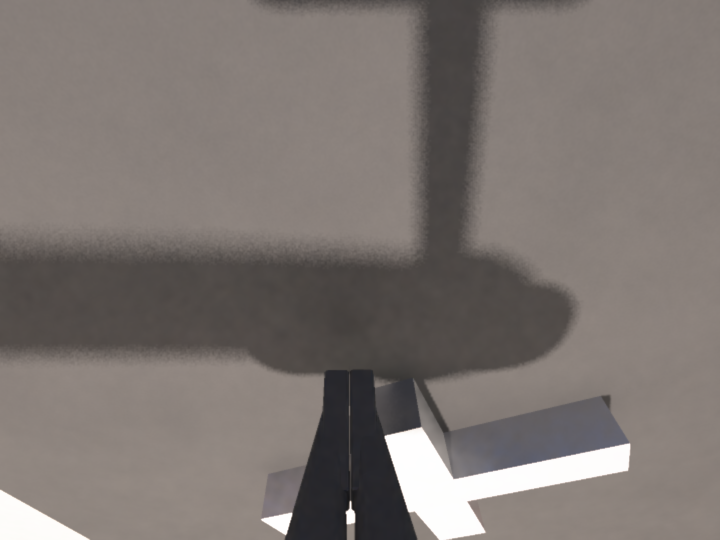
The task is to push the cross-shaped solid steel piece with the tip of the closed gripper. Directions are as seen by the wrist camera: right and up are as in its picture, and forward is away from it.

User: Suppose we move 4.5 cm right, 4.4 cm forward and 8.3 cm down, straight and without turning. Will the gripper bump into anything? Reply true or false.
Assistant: true
